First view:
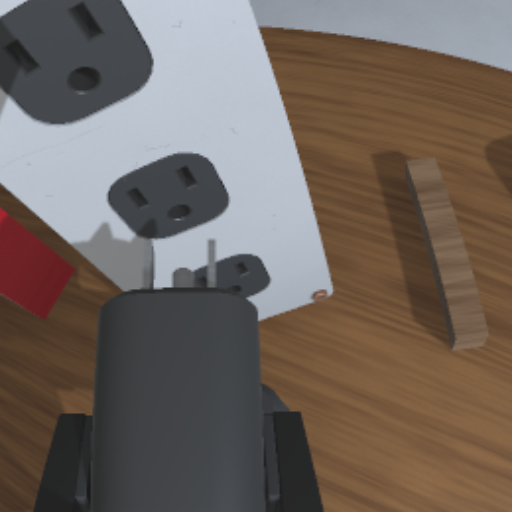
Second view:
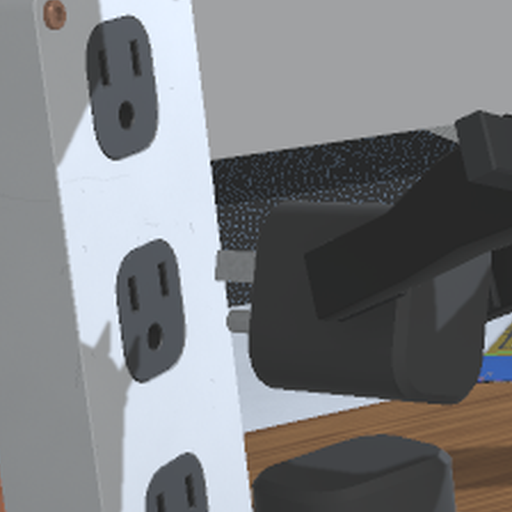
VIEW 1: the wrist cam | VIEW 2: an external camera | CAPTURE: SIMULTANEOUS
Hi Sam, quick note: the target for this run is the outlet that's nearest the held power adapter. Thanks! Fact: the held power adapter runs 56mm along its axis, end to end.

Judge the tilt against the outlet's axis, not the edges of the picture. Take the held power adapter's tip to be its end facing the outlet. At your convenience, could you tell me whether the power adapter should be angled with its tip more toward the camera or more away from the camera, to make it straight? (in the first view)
Away

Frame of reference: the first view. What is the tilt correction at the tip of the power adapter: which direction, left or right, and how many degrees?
Left, 12°

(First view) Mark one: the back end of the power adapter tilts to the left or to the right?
left

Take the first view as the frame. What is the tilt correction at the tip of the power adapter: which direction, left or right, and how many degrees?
Left, 12°

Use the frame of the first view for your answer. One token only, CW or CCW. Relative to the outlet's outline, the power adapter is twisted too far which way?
CW

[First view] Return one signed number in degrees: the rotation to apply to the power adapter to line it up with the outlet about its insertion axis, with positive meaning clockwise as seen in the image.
-19

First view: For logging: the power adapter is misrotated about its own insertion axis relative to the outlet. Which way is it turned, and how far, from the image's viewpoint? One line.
clockwise 19 degrees

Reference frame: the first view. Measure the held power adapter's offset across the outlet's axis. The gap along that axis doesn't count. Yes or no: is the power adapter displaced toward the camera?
Yes

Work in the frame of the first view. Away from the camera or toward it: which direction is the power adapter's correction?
Away from the camera.

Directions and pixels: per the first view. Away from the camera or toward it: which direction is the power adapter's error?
Toward the camera.
